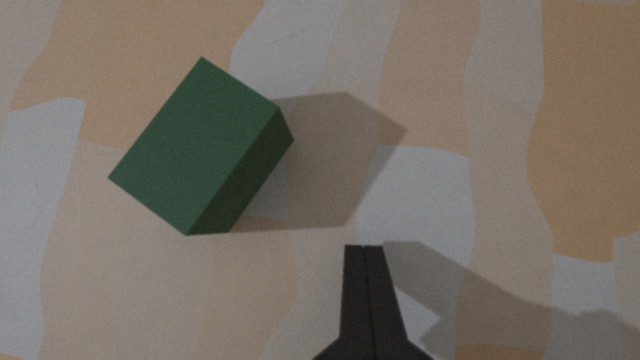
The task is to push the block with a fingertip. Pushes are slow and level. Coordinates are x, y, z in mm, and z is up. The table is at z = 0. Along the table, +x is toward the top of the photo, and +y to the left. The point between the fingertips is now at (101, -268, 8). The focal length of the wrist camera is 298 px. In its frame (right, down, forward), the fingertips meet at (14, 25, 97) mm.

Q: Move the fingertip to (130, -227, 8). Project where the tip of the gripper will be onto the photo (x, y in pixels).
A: (240, 170)

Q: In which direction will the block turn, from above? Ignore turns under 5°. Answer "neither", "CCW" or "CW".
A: neither

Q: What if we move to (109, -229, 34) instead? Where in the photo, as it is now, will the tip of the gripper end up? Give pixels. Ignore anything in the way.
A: (214, 232)

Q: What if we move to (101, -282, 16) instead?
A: (412, 259)

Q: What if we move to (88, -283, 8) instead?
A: (409, 299)

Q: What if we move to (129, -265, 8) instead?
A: (350, 172)
